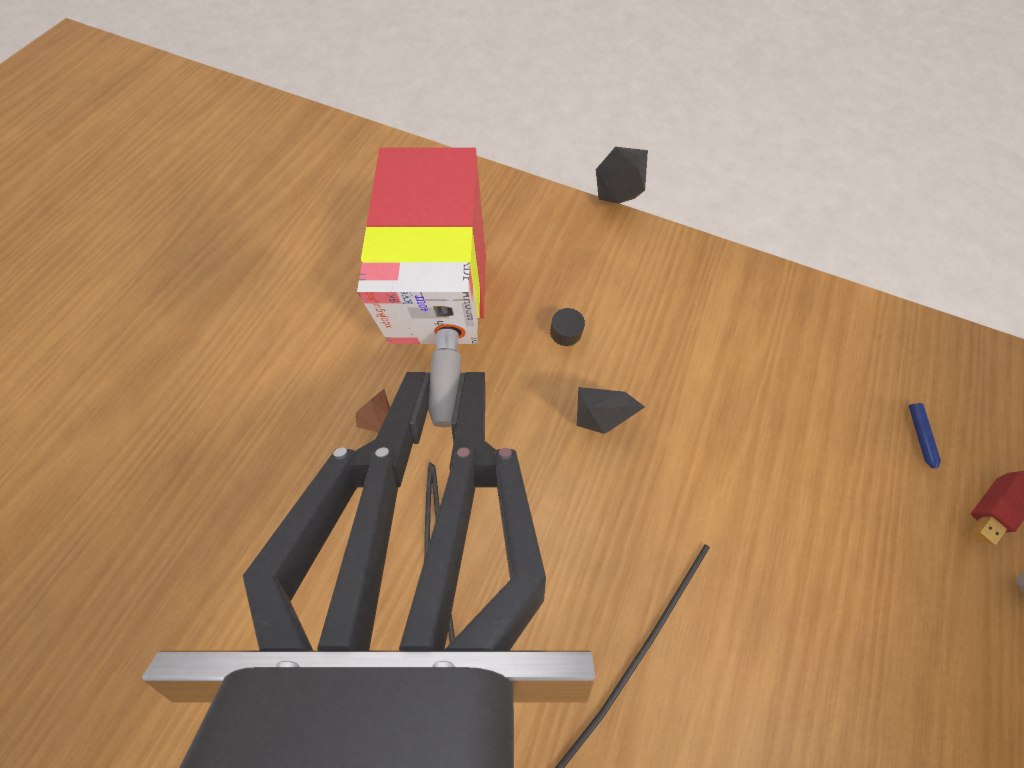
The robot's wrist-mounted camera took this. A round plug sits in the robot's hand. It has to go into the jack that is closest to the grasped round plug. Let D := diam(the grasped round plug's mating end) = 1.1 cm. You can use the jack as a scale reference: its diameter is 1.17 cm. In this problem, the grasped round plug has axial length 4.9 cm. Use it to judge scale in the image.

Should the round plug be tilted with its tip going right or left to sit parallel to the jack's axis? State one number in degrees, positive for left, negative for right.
-1
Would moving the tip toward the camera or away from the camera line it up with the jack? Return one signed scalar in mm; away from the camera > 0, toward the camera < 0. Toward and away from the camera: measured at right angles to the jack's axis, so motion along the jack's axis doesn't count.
+0.8
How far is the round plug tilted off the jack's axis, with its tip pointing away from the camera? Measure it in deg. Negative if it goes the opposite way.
+2
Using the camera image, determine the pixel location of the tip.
(447,331)
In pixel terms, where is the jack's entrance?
(450,332)
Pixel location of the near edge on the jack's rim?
(450,326)
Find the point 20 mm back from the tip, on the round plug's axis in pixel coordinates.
(446,367)
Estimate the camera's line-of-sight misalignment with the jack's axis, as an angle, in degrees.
62
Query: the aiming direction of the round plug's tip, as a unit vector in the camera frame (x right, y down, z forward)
[-0.02, -0.92, 0.39]
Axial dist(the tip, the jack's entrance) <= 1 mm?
yes
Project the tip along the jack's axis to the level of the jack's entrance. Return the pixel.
(447,331)
